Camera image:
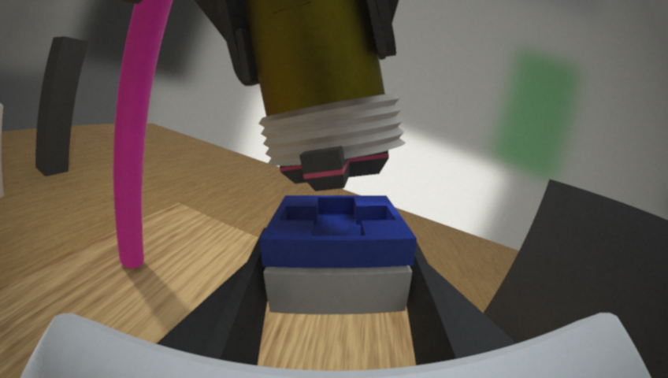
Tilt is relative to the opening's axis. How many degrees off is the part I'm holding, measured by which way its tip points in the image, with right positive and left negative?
10°
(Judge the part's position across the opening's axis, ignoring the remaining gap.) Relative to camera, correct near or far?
Far
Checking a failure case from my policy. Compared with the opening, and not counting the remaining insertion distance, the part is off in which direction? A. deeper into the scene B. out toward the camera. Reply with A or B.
B
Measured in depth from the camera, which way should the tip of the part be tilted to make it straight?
Toward the camera
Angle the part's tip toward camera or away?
toward
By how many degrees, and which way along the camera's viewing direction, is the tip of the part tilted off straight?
4° away from the camera
